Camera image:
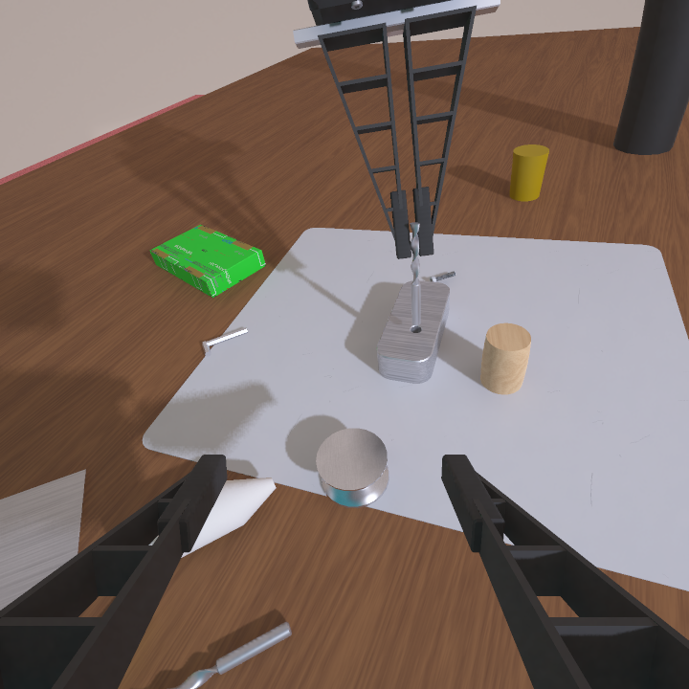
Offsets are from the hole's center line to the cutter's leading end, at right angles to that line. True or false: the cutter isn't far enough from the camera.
True
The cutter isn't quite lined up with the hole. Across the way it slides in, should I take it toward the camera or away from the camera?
away
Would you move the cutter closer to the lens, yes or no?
No
